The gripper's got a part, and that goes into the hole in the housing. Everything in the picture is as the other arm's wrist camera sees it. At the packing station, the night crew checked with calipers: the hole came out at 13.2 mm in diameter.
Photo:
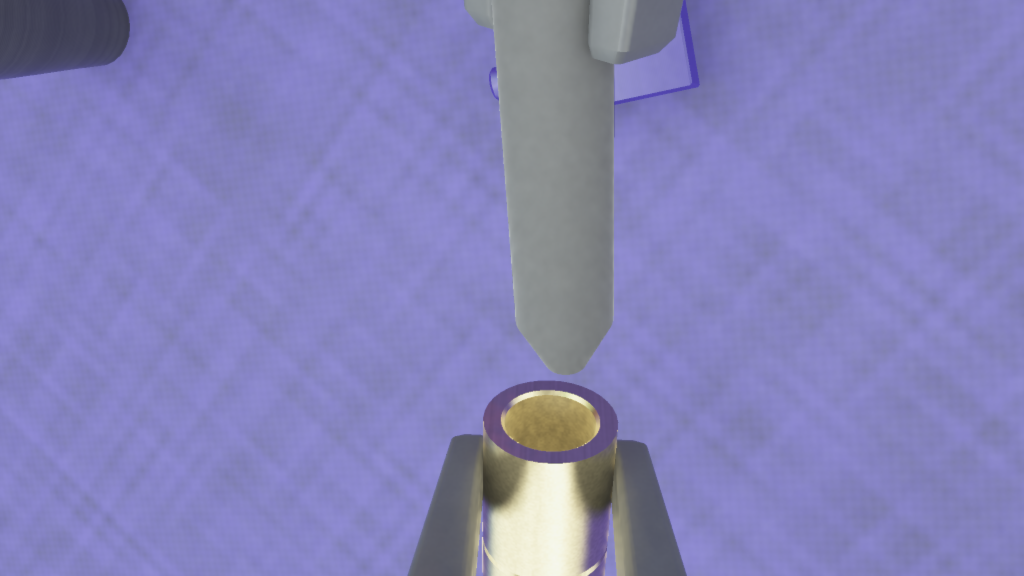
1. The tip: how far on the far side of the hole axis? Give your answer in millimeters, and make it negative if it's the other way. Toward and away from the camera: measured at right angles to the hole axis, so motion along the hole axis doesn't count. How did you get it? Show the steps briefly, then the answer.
Tip at [566, 360], hole at [550, 419]
Gap along the axis ≈ 11.6 mm
Pushed straight in, it lands at [562, 428]
Its miss has a component of 8.5 px to the near side
Scale that way ≈ 4.36 px/mm
Offset = 8.5 / 4.36 = 1.9 mm
Answer: -1.9

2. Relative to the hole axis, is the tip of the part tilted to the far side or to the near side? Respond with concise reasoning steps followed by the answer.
If it were straight, the part would be seen about 56° from end-on
It's seen about 49° from end-on
Its tail end leans 56 - 49 = 7° to the near side, so its tip points to the far side
Answer: far side

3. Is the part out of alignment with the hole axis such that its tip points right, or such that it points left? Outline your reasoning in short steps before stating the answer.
Tip at [566, 360]
30 mm back along its center line: [559, 167]
If it were straight, that would be at [577, 153]
The difference has a component of 17.6 px left
At about 8.47 px/mm, that's 17.6 / 8.47 = 2.1 mm
Its tail end leans asin(2.1 / 30) = 4° that way, so its tip points right
Answer: right

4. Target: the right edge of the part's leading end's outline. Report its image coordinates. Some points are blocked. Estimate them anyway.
[587, 360]

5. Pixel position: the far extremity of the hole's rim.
[552, 392]

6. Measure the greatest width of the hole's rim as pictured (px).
92

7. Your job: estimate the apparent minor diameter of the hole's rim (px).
56

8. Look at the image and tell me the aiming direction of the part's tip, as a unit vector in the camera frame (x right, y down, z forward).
[0.06, 0.80, 0.60]

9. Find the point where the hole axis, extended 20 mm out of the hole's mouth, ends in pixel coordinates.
[556, 299]

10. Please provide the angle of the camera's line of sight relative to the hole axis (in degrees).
52

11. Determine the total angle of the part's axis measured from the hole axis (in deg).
8
